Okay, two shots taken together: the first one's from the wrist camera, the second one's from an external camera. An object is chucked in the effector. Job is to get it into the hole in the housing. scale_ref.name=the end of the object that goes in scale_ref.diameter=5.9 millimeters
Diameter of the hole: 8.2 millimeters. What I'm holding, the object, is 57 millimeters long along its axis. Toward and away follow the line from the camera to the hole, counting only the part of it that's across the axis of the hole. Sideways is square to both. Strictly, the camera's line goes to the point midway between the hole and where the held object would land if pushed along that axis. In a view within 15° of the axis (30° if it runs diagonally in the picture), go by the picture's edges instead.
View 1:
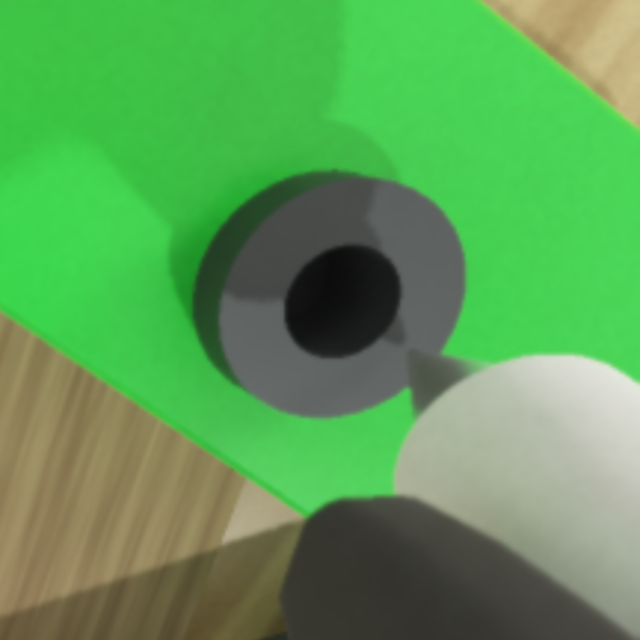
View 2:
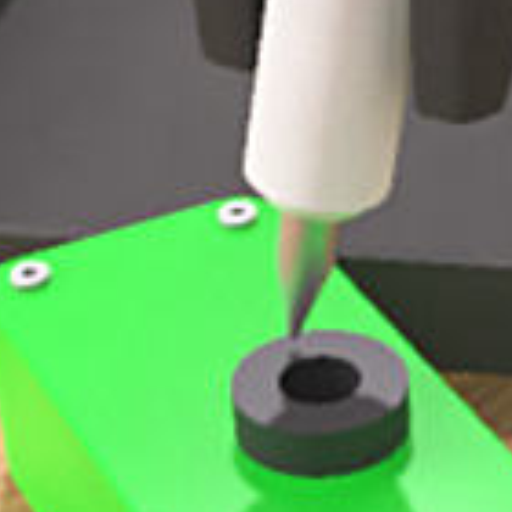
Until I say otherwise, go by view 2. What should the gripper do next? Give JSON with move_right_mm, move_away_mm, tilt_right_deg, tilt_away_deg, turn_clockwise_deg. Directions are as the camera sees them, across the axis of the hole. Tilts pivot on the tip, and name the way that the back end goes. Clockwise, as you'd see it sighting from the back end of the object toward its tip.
{"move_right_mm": 2.3, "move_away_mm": -5.7, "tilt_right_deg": -11, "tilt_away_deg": -2, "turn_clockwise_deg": 0}
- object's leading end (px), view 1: (413, 354)
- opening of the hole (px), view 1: (342, 302)
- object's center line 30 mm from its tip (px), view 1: (625, 569)
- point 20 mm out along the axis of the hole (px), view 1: (513, 371)
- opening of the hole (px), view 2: (319, 379)
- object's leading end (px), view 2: (292, 337)
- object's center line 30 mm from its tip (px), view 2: (335, 59)
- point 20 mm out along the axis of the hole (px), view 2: (308, 200)
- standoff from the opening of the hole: 1.2 mm
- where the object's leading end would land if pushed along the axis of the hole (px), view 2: (293, 347)
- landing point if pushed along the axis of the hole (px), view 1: (404, 350)

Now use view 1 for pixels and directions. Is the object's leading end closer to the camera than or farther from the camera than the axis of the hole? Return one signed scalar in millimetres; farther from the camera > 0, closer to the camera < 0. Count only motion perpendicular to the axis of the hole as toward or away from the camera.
+6.0
